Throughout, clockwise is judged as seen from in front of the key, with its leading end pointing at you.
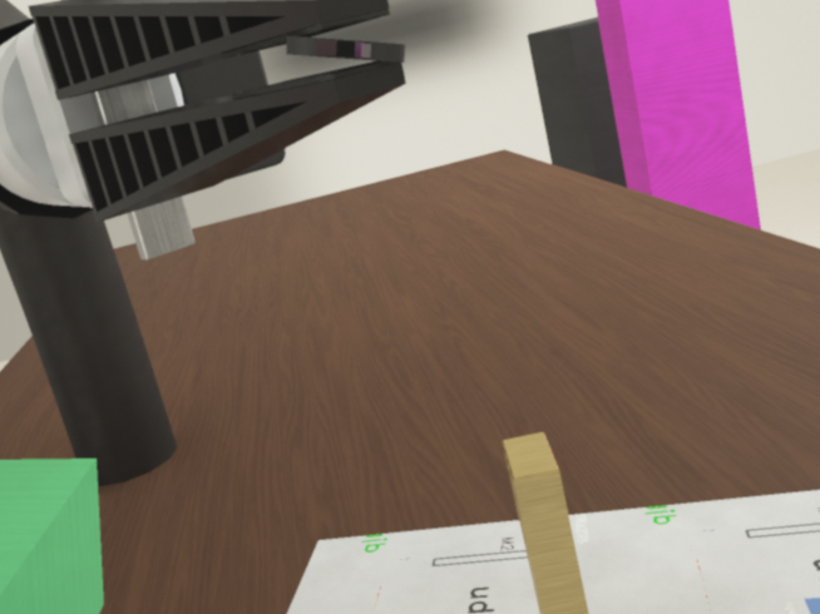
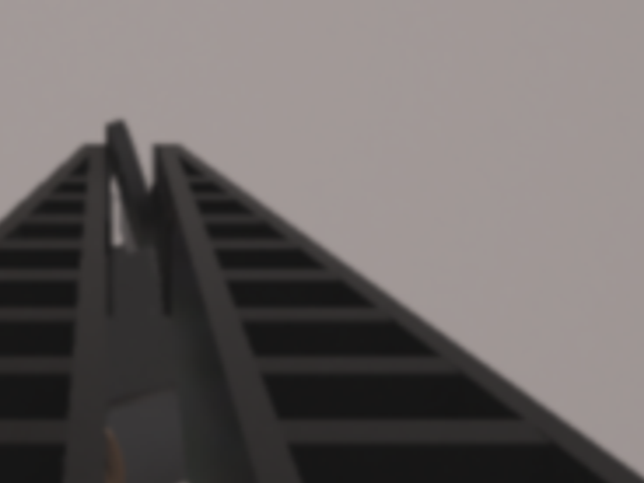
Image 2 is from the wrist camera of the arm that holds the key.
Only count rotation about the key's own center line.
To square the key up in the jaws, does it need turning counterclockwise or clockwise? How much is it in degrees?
Counterclockwise, 17°
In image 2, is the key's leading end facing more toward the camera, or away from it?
Away
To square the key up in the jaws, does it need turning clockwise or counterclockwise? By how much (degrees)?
Counterclockwise, 17°
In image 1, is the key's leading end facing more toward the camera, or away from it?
Toward
